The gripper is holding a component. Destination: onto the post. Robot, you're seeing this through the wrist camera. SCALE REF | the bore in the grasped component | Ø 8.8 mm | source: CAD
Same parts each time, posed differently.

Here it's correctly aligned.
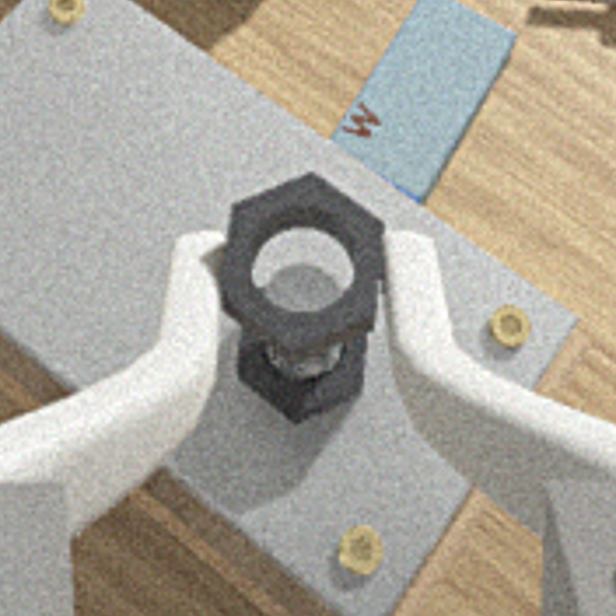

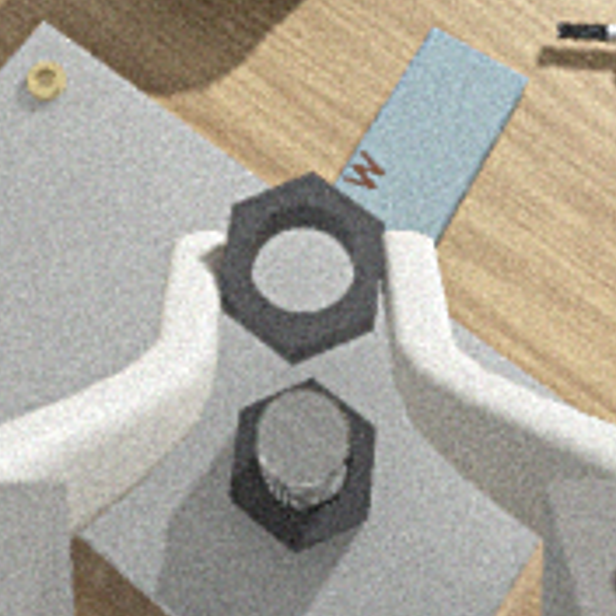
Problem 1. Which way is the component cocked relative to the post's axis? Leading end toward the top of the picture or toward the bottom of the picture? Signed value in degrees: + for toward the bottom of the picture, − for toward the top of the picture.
0
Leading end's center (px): [302, 278]
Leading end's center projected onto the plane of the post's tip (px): [302, 282]

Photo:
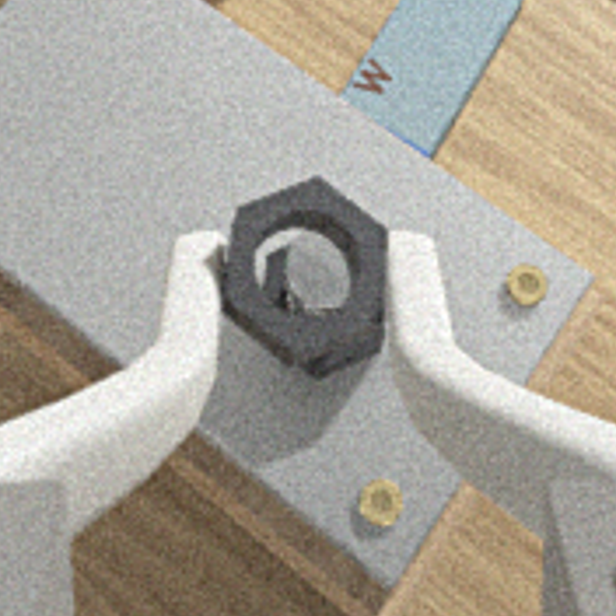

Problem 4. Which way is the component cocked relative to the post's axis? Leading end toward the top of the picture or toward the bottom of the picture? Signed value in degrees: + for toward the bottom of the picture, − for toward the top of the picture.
0
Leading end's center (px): [298, 280]
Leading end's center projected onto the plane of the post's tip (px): [299, 302]

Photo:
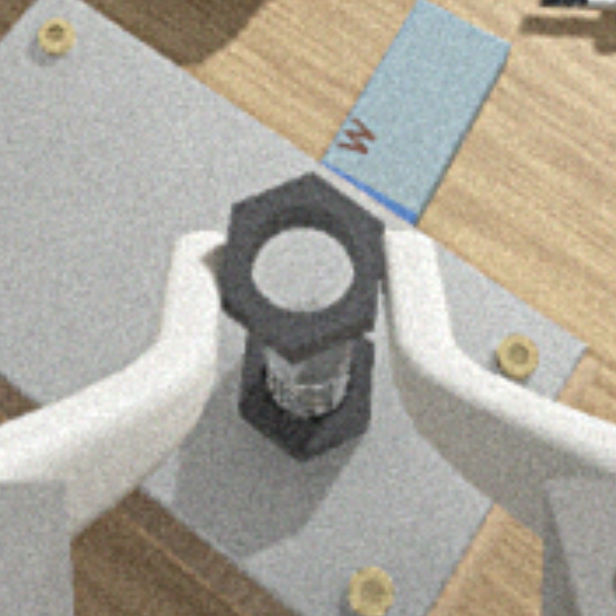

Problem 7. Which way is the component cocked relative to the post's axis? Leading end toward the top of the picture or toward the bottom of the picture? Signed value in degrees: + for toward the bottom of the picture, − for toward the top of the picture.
0
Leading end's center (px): [302, 278]
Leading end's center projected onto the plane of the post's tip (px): [303, 299]
